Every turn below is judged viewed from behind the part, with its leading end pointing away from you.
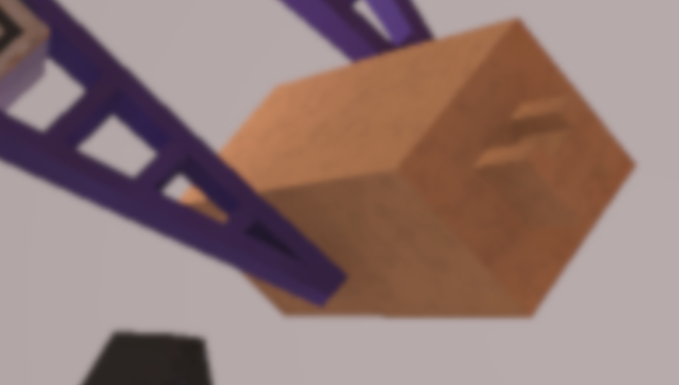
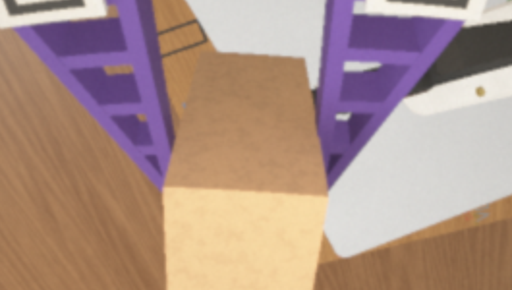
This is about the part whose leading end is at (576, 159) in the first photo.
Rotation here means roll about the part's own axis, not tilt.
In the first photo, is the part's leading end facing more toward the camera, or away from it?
Toward
